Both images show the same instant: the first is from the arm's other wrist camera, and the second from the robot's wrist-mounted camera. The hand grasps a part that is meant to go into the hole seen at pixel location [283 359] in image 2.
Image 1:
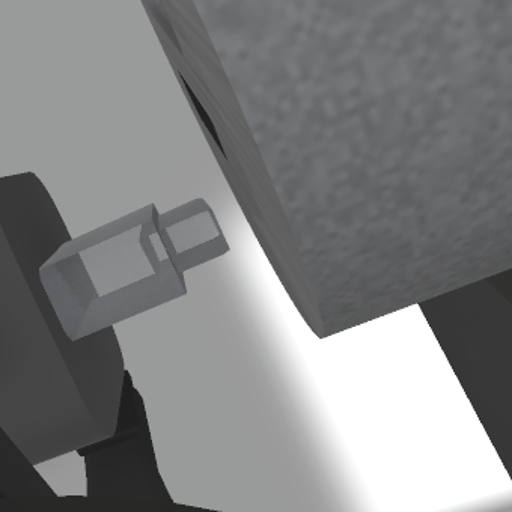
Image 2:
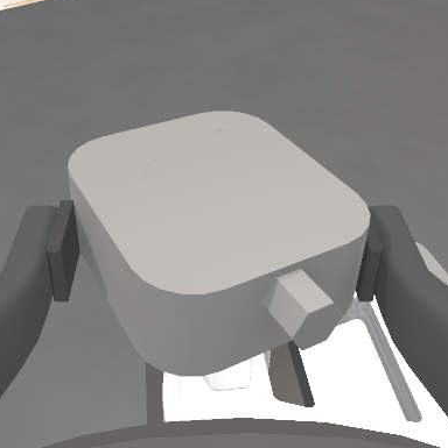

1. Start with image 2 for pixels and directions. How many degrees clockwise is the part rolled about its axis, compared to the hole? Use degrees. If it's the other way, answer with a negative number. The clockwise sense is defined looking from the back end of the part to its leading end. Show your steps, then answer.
Across its leading end, its midline runs from (190, 357) to (219, 346)
Matched to the hole, that would run from (188, 352) to (221, 350)
So it's rolled about 23° counterclockwise
Answer: -23
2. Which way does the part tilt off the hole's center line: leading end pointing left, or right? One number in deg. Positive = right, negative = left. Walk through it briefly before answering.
Leading end at (205, 351)
30 mm back along its center line: (209, 238)
If it were straight, that would be at (206, 236)
The difference has a component of 2.6 px right
At about 5.58 px/mm, that's 2.6 / 5.58 = 0.5 mm
Its back end leans asin(0.5 / 30) = 1° that way, so its leading end points left
Answer: -1
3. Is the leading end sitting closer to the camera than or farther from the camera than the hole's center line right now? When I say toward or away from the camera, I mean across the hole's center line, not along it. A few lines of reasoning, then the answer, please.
Image 2: leading end at (205, 351), hole at (283, 359)
Image 1: leading end at (215, 222), hole at (202, 114)
Let g be the gap along the axis, d the offset away from image 2's camera, and s the offset to the right in image 2
s ≈ -16.3 mm
In image 2 it looks -1.1 mm out along the axis: 0.66 g + 0.75 d + 0.07 s = -1.1
In image 1 it looks 5.0 mm out along the axis: 1.0 g + 0.04 d - 0.03 s = 5.0
Solving: g = 4.7 mm, d = -4.1 mm
Answer: closer
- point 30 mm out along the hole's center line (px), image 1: (18, 202)
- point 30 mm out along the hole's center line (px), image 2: (295, 249)
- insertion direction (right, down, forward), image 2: [0.00, 0.85, 0.53]
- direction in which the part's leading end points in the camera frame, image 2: [-0.01, 0.84, 0.55]
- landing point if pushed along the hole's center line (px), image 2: (204, 367)
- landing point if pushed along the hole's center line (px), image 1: (244, 209)
